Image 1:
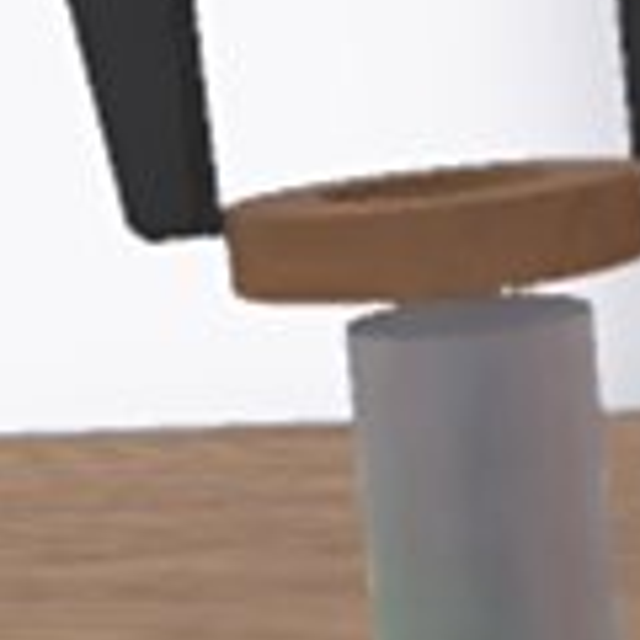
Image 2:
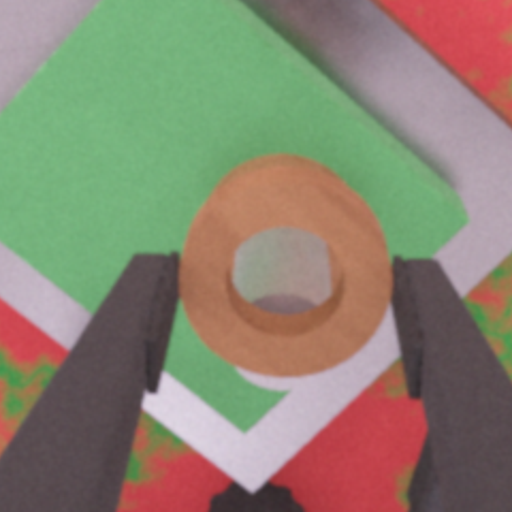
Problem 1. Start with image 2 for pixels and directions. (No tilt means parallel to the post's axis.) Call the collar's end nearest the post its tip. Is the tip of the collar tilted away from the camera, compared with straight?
Yes

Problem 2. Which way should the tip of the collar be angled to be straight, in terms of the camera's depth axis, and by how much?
Toward the camera, 2°

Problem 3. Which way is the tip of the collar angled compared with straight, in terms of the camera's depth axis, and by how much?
Away from the camera, 2°

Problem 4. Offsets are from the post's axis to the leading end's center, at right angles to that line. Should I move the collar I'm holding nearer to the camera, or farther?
I should move it farther.

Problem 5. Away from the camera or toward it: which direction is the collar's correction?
Away from the camera.

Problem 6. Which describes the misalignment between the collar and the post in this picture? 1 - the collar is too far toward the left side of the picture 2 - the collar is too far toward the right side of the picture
2

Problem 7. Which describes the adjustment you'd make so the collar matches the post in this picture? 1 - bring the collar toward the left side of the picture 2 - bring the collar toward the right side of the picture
1

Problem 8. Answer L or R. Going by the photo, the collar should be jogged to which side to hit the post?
L
